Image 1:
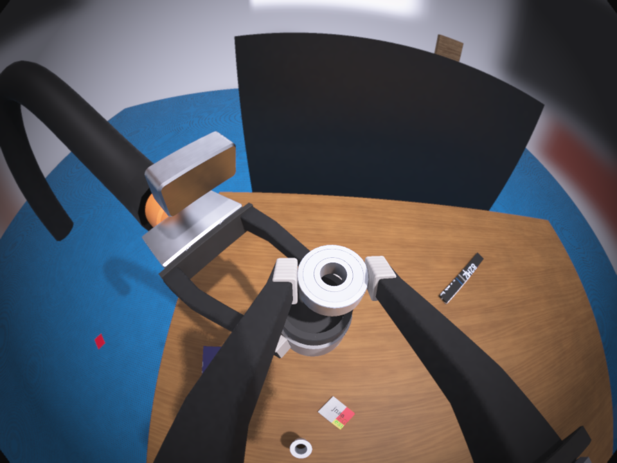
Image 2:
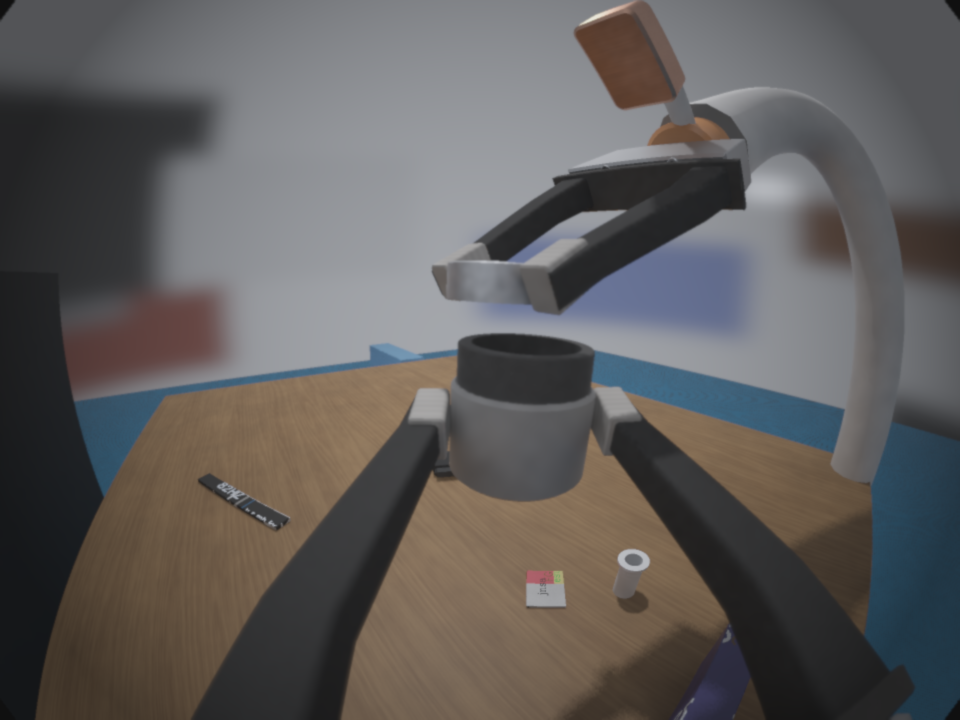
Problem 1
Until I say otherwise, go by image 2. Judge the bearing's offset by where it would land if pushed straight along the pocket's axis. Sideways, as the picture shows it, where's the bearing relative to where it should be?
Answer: Too far left
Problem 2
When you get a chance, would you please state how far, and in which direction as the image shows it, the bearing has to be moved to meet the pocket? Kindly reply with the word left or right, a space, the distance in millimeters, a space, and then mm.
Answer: right 8.0 mm
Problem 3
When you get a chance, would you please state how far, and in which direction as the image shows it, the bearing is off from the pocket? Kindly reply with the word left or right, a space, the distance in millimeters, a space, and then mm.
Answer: left 8.0 mm
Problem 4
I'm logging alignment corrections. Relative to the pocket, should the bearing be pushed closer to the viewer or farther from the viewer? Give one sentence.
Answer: It should be pushed closer to the viewer.
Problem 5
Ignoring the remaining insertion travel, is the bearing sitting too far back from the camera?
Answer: Yes.
